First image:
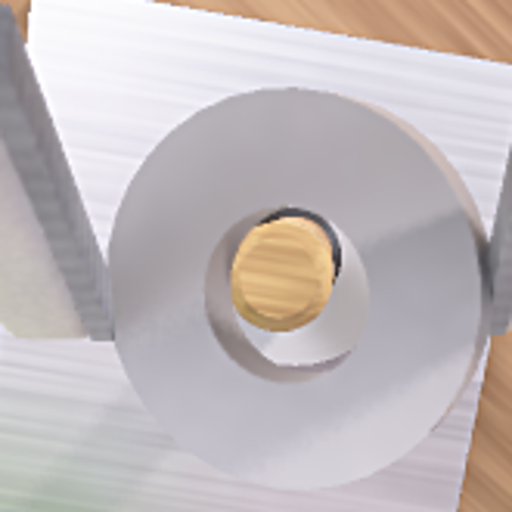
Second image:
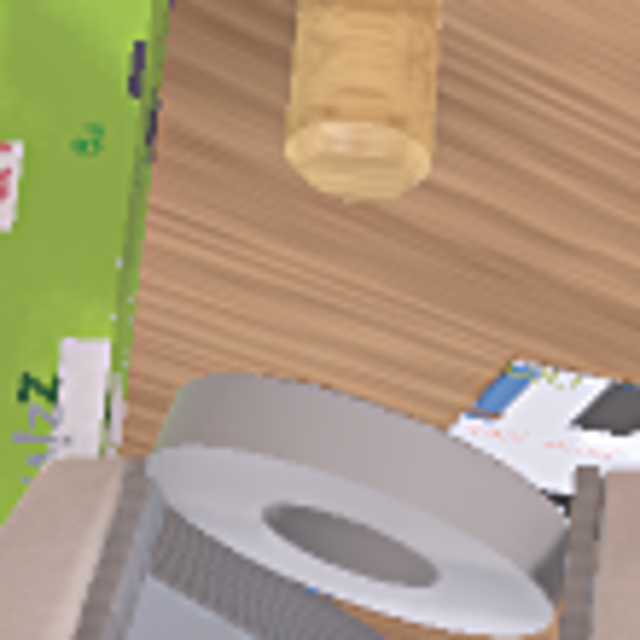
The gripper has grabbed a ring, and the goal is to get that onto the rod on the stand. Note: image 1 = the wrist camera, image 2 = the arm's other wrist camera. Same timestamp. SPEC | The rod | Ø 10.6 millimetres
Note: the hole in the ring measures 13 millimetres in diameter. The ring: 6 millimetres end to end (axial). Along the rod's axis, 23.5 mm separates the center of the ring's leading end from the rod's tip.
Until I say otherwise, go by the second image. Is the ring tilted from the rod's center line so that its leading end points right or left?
right

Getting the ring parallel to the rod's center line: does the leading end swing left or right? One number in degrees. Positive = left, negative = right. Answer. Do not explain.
16.4

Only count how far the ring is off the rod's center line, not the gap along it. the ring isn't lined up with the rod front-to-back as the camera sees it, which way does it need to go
back, away from the camera

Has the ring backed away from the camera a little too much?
No

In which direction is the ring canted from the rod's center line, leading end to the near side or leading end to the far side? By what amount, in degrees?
near side, 4.1°
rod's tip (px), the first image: (278, 278)
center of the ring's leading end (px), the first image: (307, 290)
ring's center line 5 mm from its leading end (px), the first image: (287, 296)
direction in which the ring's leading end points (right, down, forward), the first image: [0.30, -0.27, 0.92]
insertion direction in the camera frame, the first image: [0.01, -0.25, 0.97]
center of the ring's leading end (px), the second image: (379, 474)
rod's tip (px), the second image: (357, 177)
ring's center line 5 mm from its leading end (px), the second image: (353, 539)
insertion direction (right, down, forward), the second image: [0.02, -0.94, 0.33]
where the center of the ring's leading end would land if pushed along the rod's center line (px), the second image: (401, 175)
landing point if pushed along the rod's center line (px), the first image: (312, 274)
